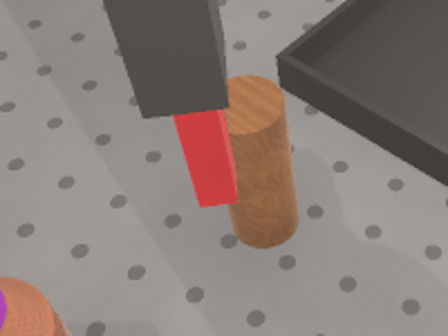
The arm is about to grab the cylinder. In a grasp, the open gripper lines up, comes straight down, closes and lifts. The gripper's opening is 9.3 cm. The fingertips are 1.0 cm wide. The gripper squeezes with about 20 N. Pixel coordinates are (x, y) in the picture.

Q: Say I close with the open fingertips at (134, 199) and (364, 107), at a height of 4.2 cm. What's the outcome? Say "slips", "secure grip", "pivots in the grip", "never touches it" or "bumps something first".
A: secure grip
